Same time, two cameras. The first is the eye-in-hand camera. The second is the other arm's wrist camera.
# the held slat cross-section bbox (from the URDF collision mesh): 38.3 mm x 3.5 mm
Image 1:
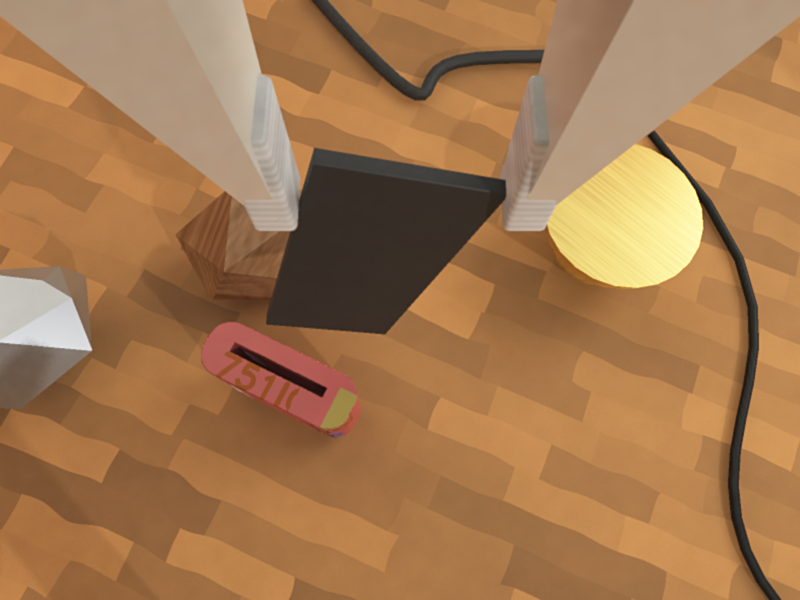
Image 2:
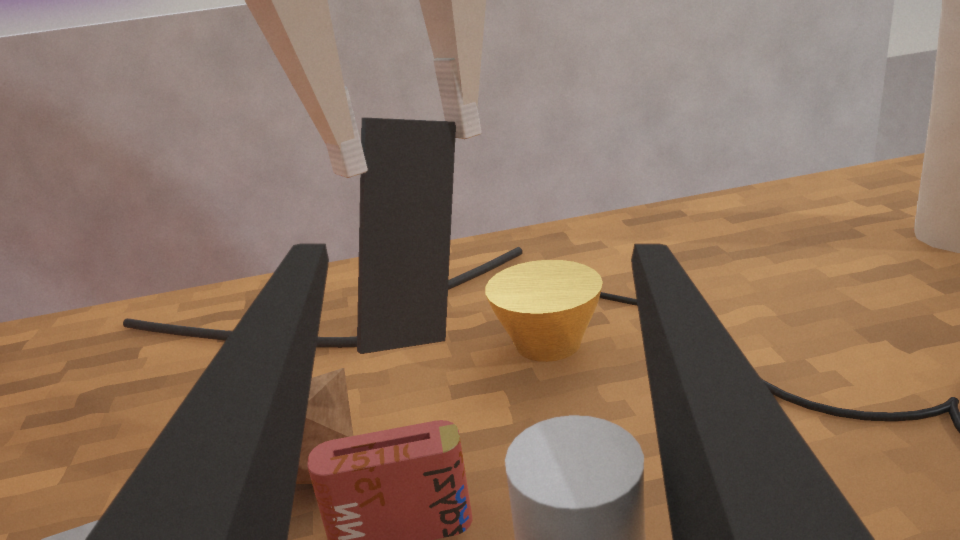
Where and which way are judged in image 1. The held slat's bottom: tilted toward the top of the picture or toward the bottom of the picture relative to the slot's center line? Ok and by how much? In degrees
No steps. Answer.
5 deg down

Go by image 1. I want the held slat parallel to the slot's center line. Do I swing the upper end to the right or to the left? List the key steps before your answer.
Bottom at (327, 324)
50 mm back along its center line: (365, 259)
If it were straight, that would be at (309, 272)
The difference has a component of 54.1 px to the right
At about 4.14 px/mm, that's 54.1 / 4.14 = 13.1 mm
Its upper end leans asin(13.1 / 50) = 15° that way, so its bottom points to the left
Final answer: Left

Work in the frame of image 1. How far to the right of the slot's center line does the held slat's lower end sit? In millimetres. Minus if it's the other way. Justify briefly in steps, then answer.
Bottom at (327, 324), slot at (277, 369)
Gap along the axis ≈ 32.8 mm
Pushed straight in, it lands at (334, 346)
Its miss has a component of 55.6 px to the right
Scale that way ≈ 2.72 px/mm
Offset = 55.6 / 2.72 = 20.4 mm
Final answer: 20.4

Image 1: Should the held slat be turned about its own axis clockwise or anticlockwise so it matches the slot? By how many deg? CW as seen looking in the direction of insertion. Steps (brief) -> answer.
Across its bottom, its midline runs from (266, 319) to (384, 329)
Matched to the slot, that would run from (274, 295) to (379, 353)
So it's rolled about 26° anticlockwise
Final answer: 26 deg clockwise

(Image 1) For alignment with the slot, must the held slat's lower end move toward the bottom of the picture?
Yes

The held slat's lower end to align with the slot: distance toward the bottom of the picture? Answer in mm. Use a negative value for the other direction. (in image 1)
8.7
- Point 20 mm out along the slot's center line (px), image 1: (268, 359)
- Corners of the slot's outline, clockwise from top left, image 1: (234, 342), (327, 387), (322, 397), (229, 351)
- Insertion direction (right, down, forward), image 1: [-0.03, 0.29, 0.96]
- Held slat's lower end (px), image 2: (402, 346)
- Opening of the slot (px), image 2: (381, 444)
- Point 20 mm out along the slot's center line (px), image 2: (372, 403)
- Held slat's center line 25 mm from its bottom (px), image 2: (404, 286)
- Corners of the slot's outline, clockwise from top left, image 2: (333, 450), (429, 432), (429, 438), (332, 456)
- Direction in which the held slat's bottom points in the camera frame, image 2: [-0.06, 0.97, 0.22]
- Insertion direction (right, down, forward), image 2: [0.11, 0.90, 0.43]
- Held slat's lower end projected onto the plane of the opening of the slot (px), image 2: (414, 412)
